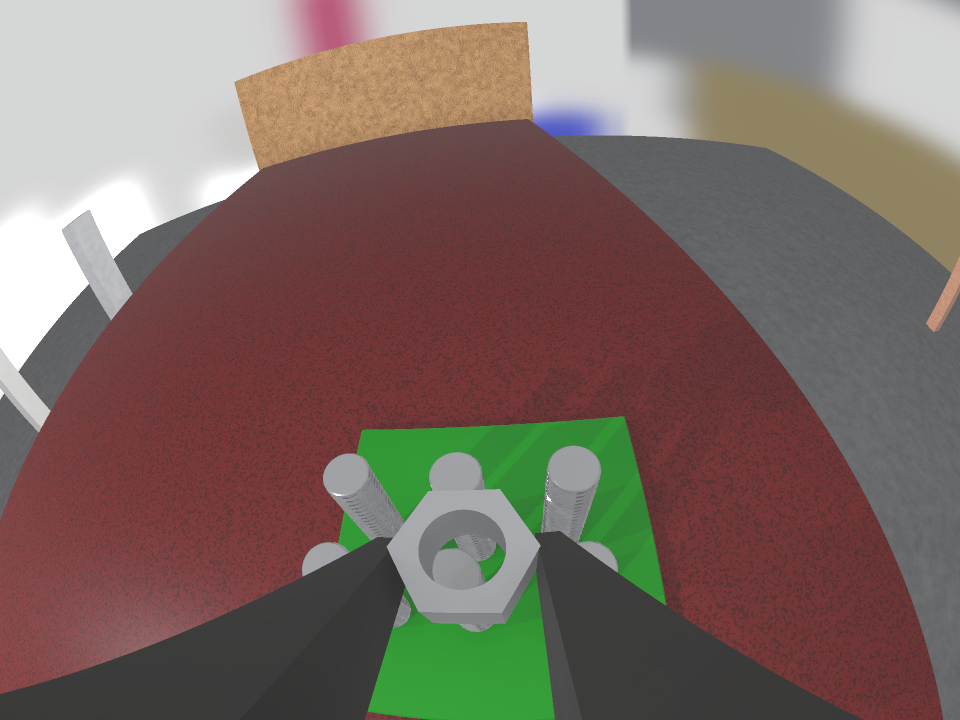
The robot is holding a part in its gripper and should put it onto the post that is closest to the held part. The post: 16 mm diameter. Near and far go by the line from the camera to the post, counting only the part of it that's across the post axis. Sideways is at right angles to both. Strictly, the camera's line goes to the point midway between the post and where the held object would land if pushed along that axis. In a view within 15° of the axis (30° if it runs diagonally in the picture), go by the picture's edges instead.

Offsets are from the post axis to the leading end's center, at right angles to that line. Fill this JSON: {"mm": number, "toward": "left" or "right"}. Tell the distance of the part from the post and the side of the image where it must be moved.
{"mm": 4.9, "toward": "left"}
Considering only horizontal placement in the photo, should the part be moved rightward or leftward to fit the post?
It should be moved leftward.
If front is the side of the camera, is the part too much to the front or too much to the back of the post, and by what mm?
Too much to the front, 4.6 mm.
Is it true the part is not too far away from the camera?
Yes
